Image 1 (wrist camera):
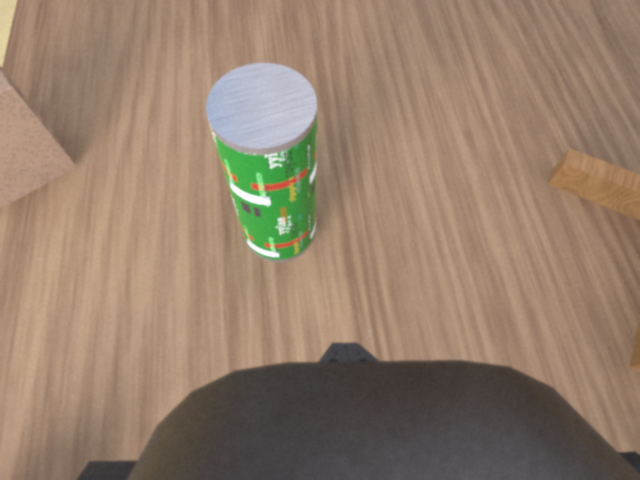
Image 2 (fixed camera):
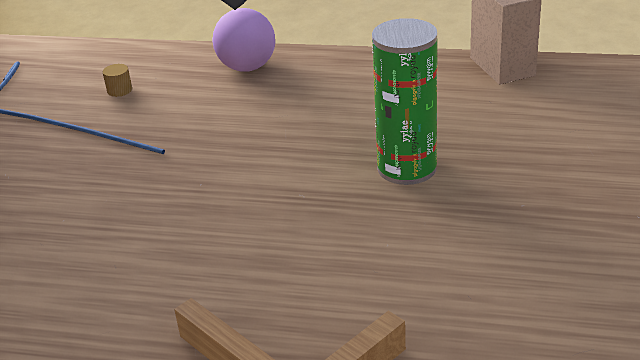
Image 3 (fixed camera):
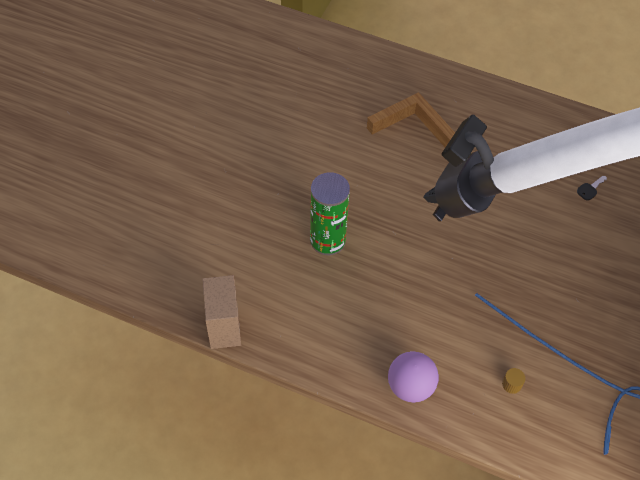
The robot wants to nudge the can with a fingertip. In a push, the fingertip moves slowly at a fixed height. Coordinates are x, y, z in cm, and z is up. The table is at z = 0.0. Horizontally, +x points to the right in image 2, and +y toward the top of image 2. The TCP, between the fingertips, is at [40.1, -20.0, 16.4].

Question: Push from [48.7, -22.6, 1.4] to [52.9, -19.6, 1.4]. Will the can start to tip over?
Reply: No
